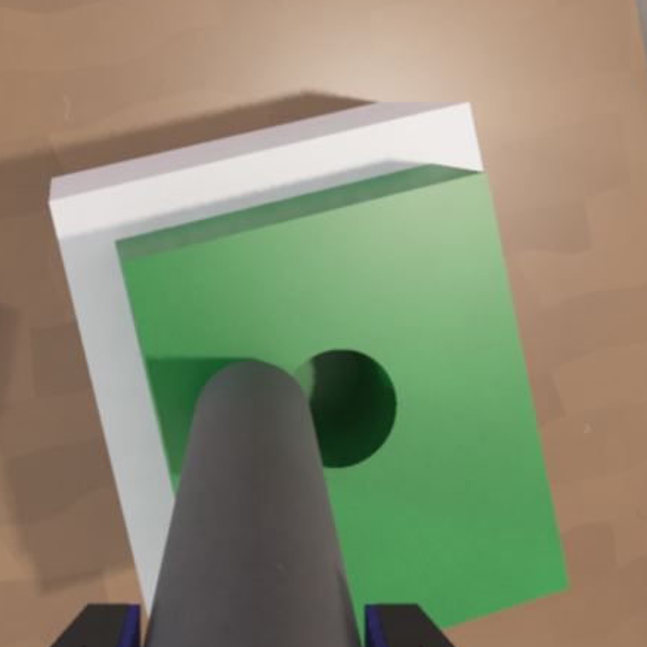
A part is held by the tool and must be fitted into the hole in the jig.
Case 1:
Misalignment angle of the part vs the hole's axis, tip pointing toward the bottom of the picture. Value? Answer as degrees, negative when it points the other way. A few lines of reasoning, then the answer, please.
Tip at [252, 418]
50 mm back along its center line: [252, 513]
If it were straight, that would be at [318, 527]
The difference has a component of 16.5 px toward the top of the picture
At about 7.14 px/mm, that's 16.5 / 7.14 = 2.3 mm
Its rear end leans asin(2.3 / 50) = 3° that way, so its tip points toward the bottom of the picture
Answer: 3

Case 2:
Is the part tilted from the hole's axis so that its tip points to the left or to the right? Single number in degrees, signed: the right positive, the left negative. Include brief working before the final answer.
Tip at [252, 418]
50 mm back along its center line: [252, 513]
If it were straight, that would be at [318, 527]
The difference has a component of 64.7 px to the left
At about 7.13 px/mm, that's 64.7 / 7.13 = 9.1 mm
Its rear end leans asin(9.1 / 50) = 10° that way, so its tip points to the right
Answer: 10

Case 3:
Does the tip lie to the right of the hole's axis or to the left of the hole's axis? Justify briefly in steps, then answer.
Tip at [252, 418], hole at [339, 408]
Gap along the axis ≈ 3.4 mm
Pushed straight in, it lands at [249, 413]
Its miss has a component of 89.8 px to the left
Scale that way ≈ 5.15 px/mm
Offset = 89.8 / 5.15 = 17.4 mm
Answer: Left
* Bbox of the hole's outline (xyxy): [280, 349, 396, 468]
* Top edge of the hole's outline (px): [339, 348]
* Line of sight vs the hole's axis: 22°
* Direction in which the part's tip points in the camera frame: [0.00, 0.00, 1.00]
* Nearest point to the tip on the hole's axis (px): [343, 414]
